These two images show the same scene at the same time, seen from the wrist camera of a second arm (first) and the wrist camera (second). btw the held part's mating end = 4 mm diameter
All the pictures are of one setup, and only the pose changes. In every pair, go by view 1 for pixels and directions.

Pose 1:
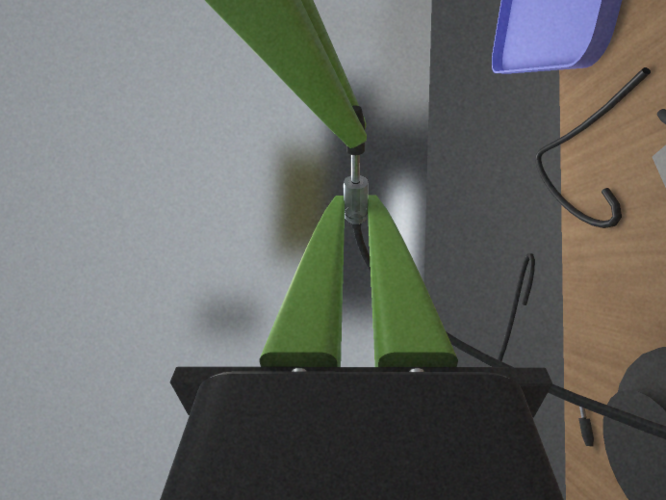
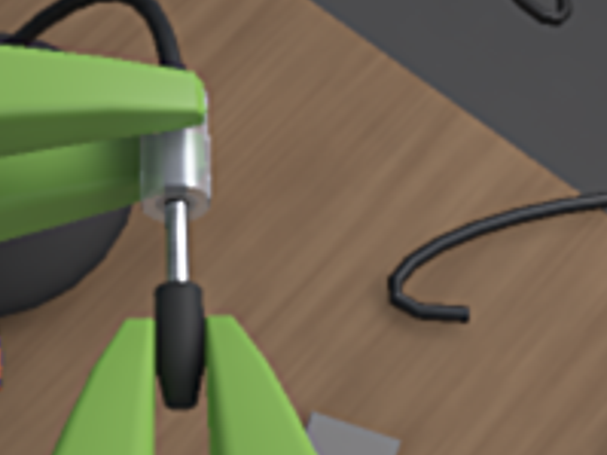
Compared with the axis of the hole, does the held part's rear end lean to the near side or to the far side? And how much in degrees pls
0 deg
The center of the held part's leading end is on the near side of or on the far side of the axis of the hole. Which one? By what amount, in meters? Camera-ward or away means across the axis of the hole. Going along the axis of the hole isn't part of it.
0.000 m
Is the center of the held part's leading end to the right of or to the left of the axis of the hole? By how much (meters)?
0.000 m
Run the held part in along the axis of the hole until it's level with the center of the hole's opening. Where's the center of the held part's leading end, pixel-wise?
(355, 181)

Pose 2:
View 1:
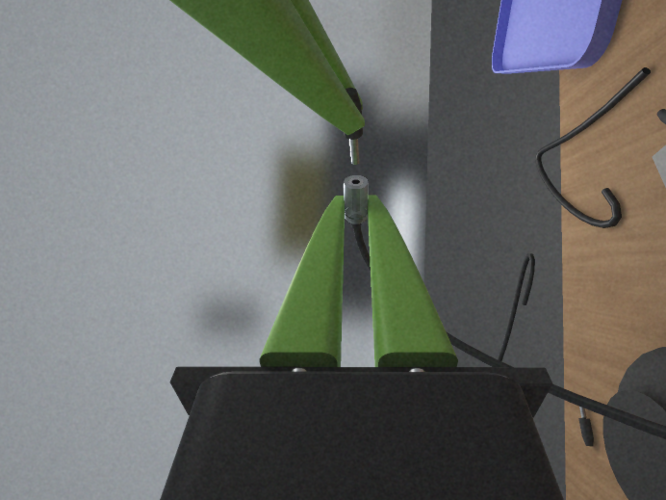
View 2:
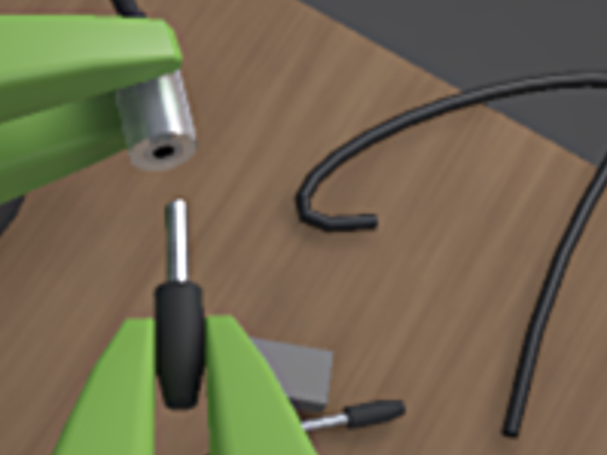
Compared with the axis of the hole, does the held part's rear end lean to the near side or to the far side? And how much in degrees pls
Near side, 11 deg
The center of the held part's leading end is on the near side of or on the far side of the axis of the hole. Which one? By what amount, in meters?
0.000 m
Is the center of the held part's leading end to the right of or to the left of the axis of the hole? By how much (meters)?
0.000 m
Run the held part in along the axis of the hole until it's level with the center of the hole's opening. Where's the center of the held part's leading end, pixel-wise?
(355, 181)

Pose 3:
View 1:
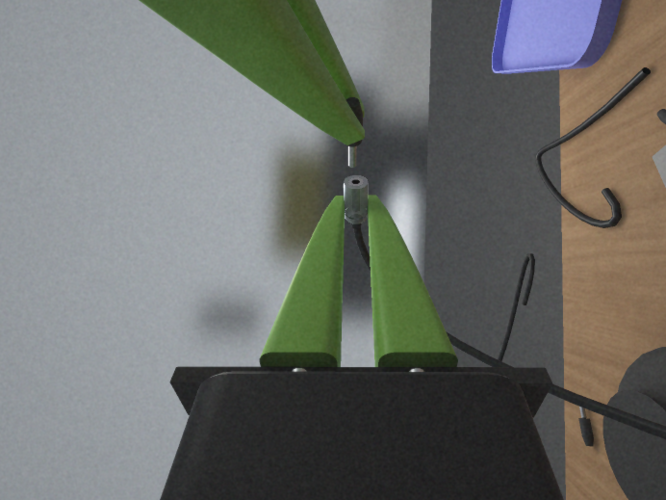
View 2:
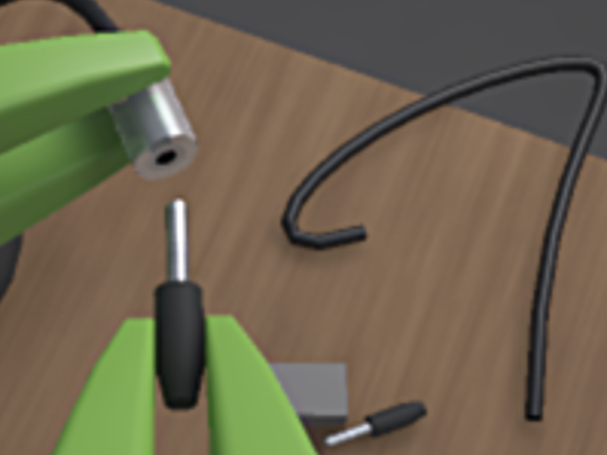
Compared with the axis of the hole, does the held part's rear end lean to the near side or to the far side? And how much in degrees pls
Near side, 19 deg
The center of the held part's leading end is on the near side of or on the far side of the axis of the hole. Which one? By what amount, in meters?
Near side, 0.002 m
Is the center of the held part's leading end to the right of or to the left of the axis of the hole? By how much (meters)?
Left, 0.002 m
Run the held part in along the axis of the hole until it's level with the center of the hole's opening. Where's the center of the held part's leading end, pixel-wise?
(352, 184)

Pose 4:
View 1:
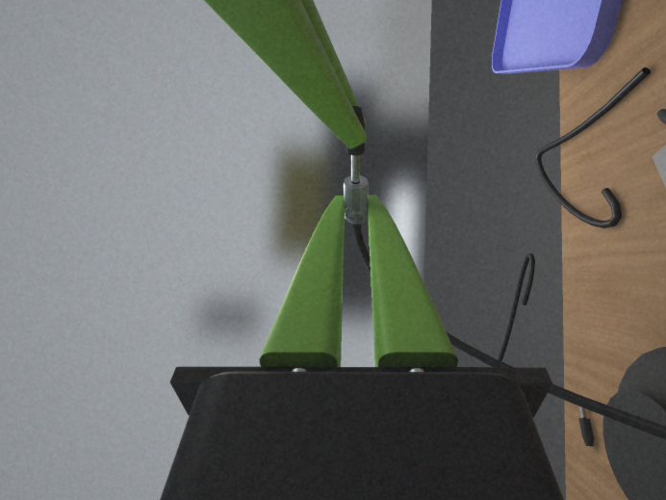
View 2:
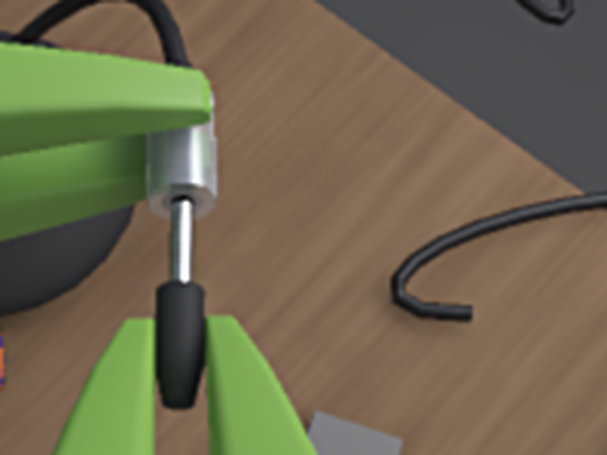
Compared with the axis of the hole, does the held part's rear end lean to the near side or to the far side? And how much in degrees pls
Near side, 2 deg
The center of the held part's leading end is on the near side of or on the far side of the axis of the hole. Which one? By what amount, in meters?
0.000 m
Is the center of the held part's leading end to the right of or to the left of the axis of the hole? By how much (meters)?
0.000 m
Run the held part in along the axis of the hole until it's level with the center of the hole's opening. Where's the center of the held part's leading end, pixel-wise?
(355, 182)

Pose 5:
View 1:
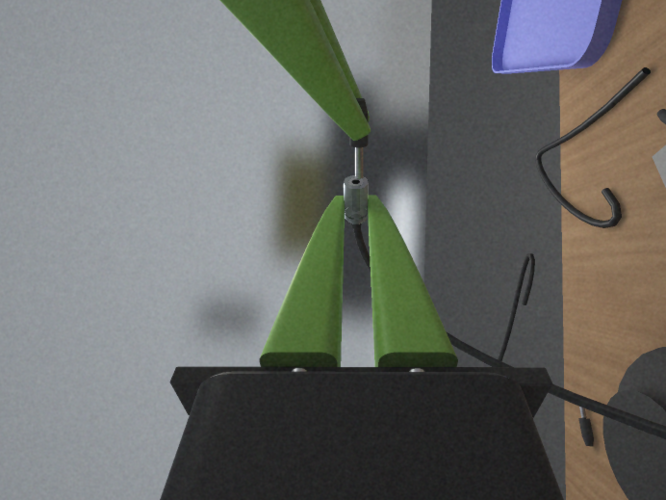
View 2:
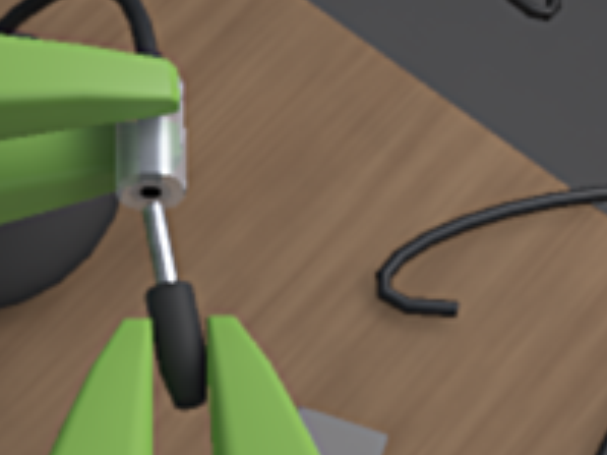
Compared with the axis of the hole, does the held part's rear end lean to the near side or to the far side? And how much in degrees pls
Far side, 9 deg
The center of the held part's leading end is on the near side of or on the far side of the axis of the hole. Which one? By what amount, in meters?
0.000 m
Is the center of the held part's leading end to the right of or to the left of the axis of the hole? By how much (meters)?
Right, 0.002 m
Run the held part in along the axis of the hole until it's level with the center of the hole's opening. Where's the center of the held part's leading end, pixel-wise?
(359, 181)
